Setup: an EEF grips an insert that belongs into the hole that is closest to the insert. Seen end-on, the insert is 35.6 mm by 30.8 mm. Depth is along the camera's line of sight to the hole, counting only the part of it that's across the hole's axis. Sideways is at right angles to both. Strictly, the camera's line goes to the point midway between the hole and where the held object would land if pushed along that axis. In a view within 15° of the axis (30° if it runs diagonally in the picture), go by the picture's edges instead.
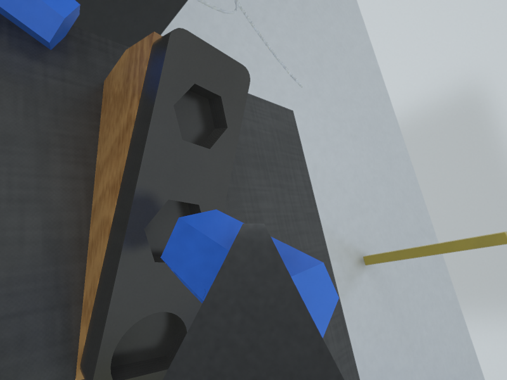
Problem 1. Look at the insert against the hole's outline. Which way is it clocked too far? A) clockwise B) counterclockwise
B
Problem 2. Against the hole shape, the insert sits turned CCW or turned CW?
CCW
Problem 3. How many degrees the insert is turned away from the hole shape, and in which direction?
20.0° counterclockwise
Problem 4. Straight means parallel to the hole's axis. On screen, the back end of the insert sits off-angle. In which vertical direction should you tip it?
Up
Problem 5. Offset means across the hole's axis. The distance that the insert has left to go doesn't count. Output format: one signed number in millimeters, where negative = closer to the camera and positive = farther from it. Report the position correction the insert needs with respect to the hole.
6
